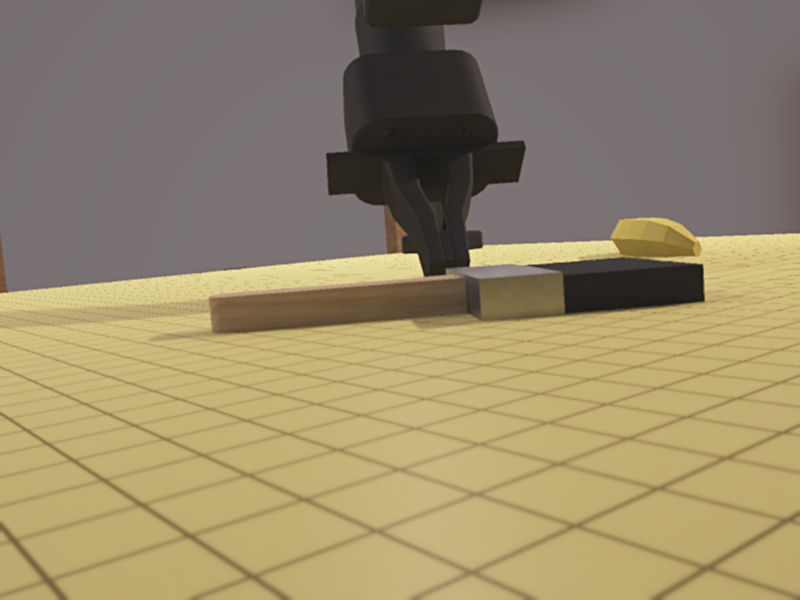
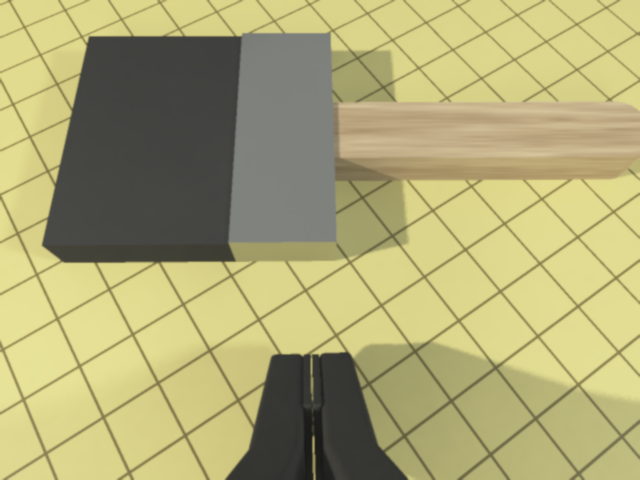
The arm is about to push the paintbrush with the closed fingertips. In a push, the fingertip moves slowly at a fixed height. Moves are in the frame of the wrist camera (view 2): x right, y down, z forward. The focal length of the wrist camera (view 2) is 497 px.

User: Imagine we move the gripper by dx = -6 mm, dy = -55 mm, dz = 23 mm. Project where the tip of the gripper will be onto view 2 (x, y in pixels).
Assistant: [289, 162]

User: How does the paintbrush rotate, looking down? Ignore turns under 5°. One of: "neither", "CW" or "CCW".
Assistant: neither

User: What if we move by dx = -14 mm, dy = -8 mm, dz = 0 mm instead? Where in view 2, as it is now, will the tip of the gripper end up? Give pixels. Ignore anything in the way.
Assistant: [248, 354]

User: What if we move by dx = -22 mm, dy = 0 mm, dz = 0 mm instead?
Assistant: [211, 391]

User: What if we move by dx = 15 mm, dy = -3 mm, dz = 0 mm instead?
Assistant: [378, 377]
